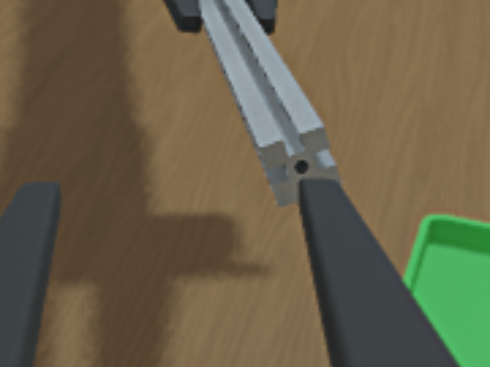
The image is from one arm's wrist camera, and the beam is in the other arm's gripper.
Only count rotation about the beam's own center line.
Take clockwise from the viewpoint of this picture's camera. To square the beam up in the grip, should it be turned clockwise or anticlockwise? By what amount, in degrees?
Clockwise, 21°
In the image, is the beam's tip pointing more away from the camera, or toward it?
Toward
